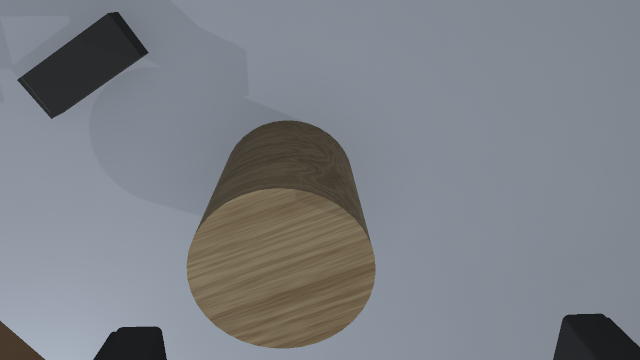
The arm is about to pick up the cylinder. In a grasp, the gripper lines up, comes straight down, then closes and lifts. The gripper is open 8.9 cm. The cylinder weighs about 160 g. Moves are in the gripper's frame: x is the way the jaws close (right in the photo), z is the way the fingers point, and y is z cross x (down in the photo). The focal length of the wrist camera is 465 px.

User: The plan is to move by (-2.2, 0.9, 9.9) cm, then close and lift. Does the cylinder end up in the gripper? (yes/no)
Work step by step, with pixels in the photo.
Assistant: Open fingertips: (182, 210) and (388, 205)
Their height above the table: 3.7 cm
Way in: clear.
The fingers overlap it by 4.5 cm from their tips.
Width at the pads: 6.4 cm
Once gripped, the pads press on it head-on.
Weight: about 160 g
Center of mass: (286, 219), 0.4 cm horizontally from the middle of where it's gripped
The pads can hold that.
Answer: yes

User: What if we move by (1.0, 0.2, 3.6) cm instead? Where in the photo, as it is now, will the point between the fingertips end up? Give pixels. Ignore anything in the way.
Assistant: (382, 276)

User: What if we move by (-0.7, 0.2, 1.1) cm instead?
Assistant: (331, 331)
